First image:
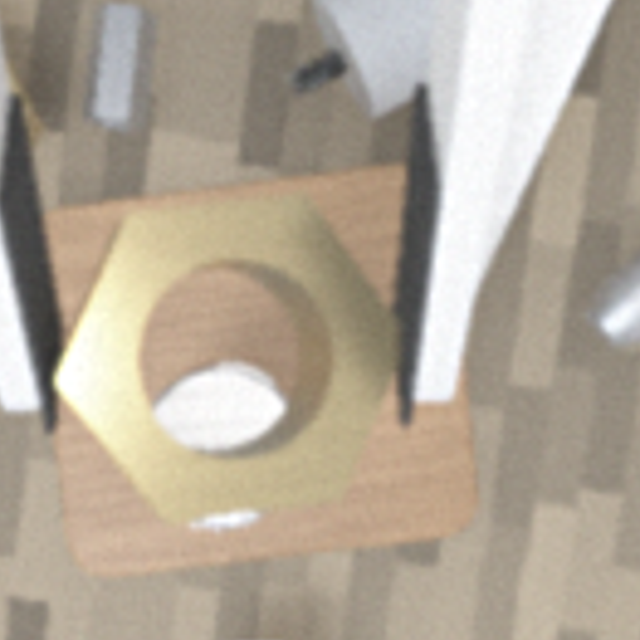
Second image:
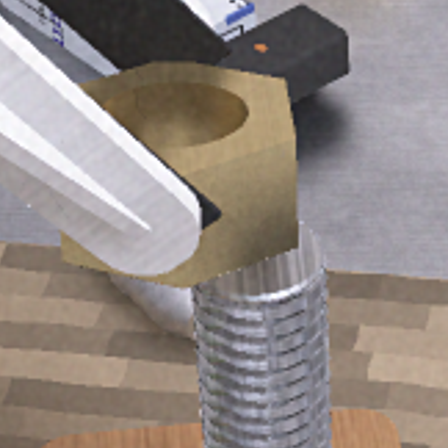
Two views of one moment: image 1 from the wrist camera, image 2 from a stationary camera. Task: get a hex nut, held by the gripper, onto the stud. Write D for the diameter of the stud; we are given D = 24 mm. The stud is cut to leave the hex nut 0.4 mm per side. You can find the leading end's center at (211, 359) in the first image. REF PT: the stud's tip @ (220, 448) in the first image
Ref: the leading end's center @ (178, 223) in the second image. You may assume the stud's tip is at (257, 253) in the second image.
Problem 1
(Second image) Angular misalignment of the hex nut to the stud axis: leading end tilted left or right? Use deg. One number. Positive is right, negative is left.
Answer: -1.3

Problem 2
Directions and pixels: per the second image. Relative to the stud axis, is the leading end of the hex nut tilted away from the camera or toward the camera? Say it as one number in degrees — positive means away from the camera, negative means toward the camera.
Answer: -10.4

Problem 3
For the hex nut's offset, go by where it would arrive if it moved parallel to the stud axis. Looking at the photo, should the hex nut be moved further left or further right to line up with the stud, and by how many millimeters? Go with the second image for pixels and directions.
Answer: Further right, 12.8 mm

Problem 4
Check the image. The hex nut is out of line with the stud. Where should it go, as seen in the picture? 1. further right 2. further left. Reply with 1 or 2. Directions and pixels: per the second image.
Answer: 1
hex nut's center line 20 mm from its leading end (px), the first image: (236, 359)
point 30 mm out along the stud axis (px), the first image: (215, 463)
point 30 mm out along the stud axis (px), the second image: (249, 111)
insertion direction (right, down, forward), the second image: [0.00, 0.78, 0.63]
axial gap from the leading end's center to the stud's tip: 7.6 mm
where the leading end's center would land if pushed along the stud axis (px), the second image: (181, 257)
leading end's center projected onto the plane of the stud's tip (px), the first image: (212, 359)
